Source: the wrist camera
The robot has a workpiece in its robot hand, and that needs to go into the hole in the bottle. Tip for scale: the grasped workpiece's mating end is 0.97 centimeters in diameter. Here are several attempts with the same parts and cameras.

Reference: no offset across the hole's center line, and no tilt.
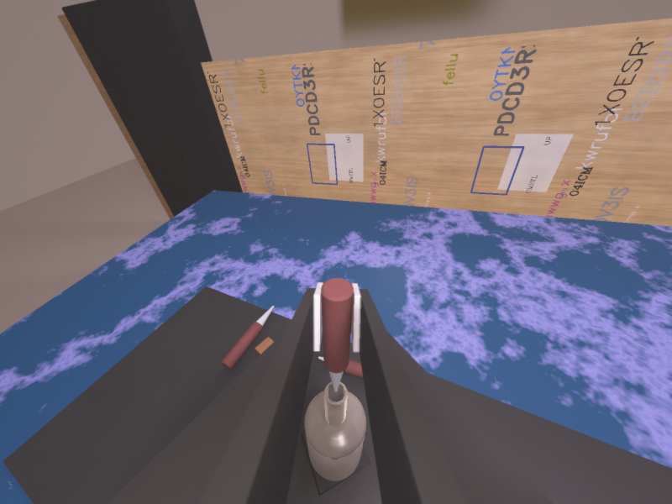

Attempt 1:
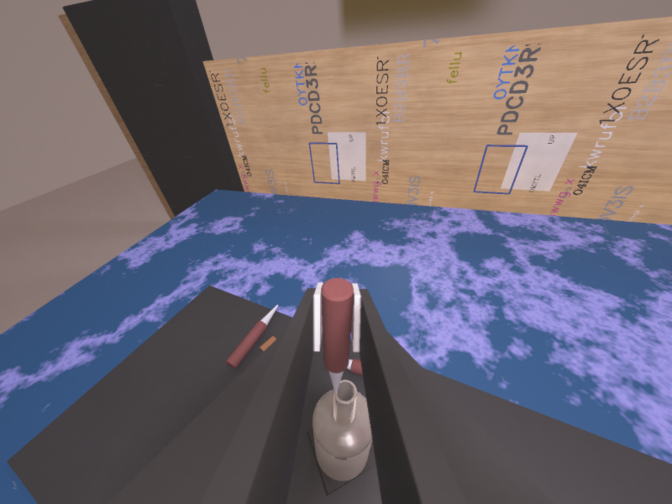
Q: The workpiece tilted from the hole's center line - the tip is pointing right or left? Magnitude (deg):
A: 0°
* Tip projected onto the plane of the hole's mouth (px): (335, 390)
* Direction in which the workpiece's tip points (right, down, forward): [-0.01, 0.80, 0.59]
